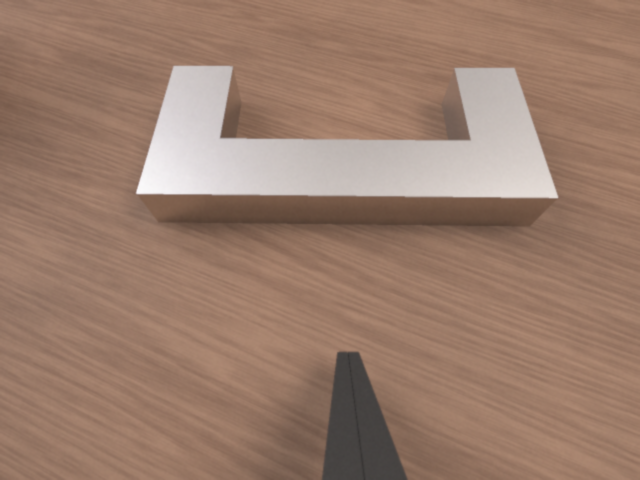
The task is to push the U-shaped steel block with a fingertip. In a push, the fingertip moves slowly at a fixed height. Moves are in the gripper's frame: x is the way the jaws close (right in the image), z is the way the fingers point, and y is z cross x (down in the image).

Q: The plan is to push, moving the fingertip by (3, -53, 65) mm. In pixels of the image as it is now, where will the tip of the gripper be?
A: (343, 151)

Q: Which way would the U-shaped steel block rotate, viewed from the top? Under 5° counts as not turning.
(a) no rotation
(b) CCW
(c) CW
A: a
